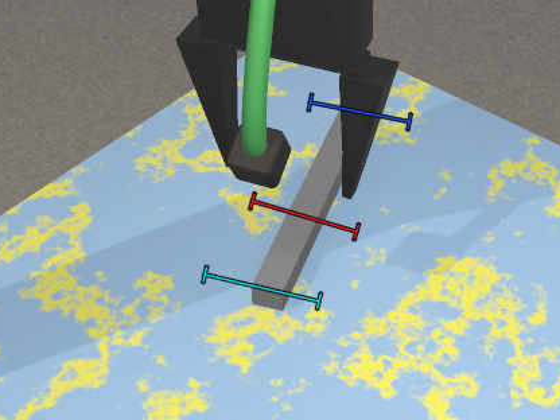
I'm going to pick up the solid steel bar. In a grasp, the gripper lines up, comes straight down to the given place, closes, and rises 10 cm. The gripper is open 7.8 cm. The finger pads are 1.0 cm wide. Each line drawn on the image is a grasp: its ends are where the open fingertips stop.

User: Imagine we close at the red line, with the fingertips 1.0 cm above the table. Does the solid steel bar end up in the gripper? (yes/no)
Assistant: yes
